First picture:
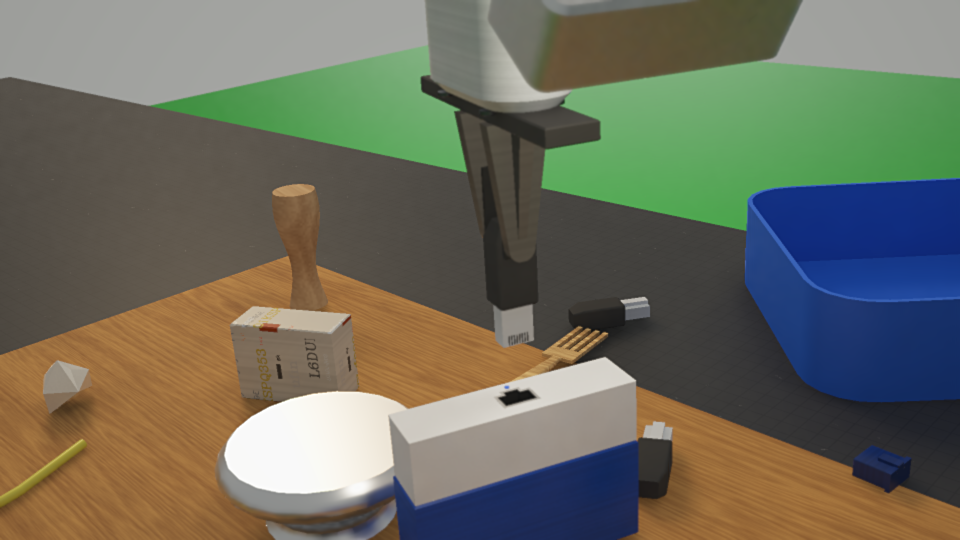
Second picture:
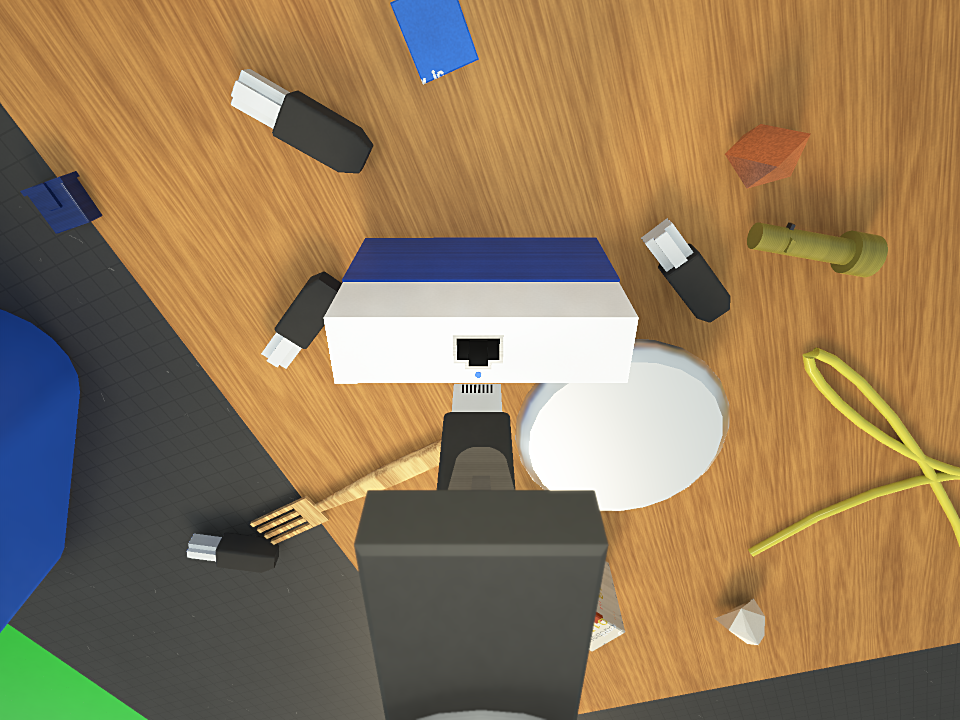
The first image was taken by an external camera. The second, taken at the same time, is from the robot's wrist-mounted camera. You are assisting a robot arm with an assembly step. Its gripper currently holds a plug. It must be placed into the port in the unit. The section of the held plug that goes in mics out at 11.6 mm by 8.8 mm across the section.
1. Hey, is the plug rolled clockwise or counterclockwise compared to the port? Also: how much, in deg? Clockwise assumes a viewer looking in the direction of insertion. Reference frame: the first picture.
0°

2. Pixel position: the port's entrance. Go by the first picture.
(517, 397)

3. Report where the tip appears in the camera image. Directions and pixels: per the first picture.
(514, 340)

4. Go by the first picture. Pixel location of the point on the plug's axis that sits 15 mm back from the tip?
(512, 301)

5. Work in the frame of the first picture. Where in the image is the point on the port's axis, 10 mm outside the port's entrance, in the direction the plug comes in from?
(515, 372)

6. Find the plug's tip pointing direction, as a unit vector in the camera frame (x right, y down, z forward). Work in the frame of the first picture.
[0.06, 0.93, 0.37]

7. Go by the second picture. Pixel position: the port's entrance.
(478, 349)

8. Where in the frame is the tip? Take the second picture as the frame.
(477, 394)

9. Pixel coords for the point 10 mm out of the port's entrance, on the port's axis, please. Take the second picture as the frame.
(478, 368)

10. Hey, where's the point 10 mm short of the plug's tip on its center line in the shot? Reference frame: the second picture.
(477, 419)

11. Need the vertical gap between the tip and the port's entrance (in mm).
22

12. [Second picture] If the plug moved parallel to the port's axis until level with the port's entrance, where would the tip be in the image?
(477, 349)

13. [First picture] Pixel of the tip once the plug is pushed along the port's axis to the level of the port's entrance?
(517, 397)
